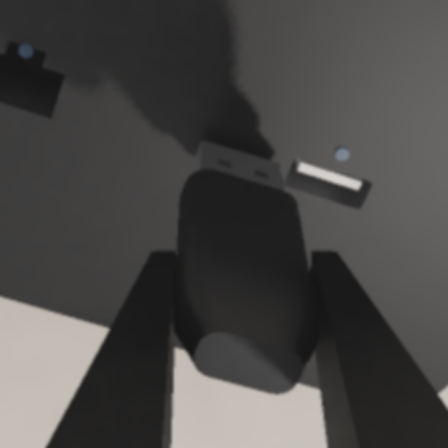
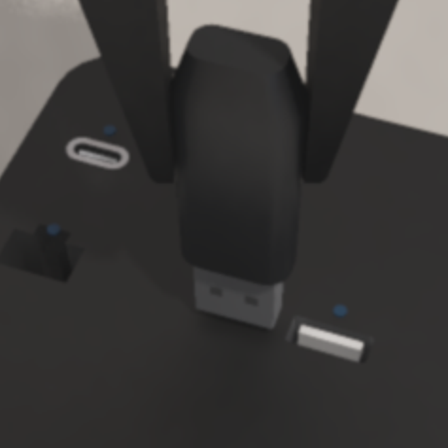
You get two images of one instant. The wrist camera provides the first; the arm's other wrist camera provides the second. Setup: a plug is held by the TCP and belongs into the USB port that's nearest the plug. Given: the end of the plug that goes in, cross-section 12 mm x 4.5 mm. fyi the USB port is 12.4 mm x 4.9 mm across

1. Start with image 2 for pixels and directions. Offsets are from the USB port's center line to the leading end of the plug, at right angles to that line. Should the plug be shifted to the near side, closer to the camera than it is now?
Yes
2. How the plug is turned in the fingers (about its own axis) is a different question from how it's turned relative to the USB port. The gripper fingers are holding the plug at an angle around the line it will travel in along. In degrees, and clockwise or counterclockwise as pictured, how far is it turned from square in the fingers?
18 degrees, clockwise
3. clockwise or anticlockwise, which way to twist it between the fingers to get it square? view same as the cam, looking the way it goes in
anticlockwise
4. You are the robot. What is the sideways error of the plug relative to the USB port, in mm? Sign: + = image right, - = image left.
-14 mm
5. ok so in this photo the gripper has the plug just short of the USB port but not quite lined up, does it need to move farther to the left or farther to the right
farther to the right
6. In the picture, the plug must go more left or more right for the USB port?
More right
